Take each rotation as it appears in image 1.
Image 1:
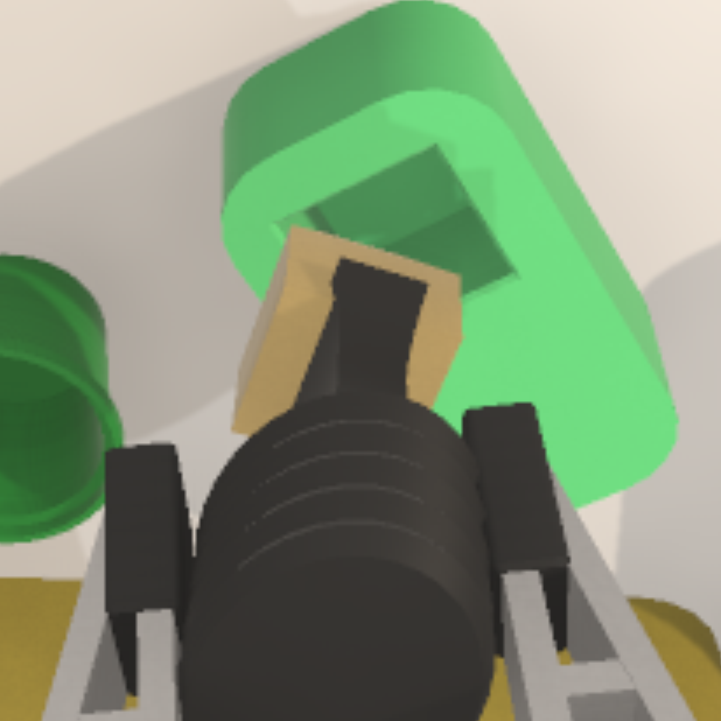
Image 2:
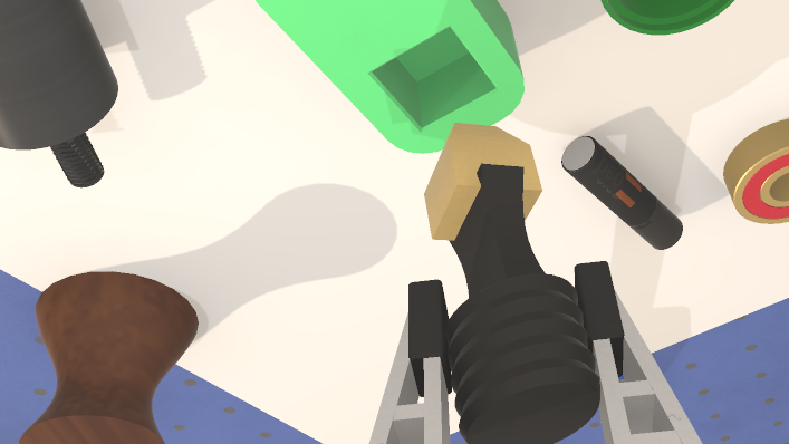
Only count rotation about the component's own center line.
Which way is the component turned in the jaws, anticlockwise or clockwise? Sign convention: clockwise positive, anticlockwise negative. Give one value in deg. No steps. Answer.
24

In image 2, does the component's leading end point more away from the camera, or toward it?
away
